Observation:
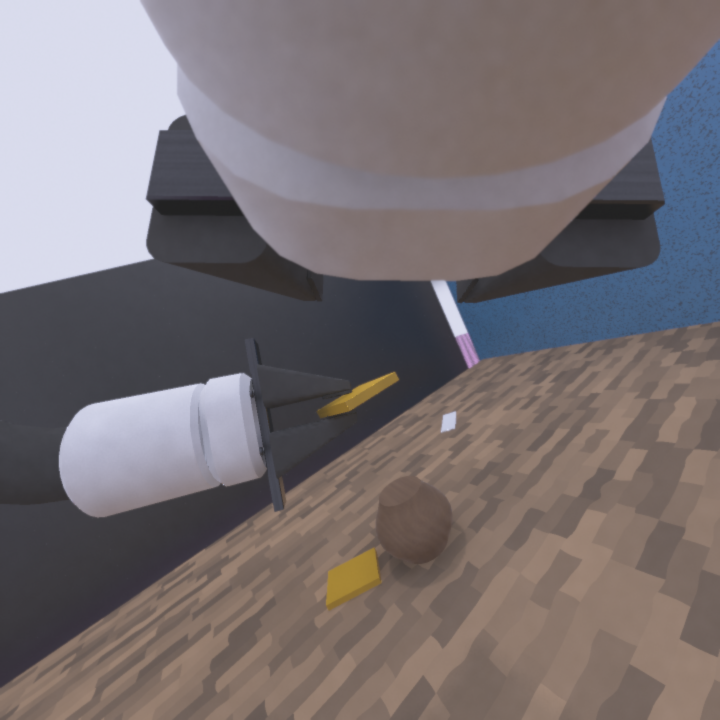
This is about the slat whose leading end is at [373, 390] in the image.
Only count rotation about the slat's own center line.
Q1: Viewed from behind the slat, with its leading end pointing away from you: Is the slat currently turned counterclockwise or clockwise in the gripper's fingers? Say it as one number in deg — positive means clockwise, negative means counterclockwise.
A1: +17

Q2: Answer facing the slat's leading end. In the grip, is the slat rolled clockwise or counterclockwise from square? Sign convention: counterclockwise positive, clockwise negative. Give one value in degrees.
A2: +17

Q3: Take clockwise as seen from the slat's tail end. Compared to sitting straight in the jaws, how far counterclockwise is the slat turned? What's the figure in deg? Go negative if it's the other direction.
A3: -17

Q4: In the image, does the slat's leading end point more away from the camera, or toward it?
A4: Toward

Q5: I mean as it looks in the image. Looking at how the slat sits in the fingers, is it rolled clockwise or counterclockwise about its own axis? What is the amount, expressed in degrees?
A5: Counterclockwise, 17°
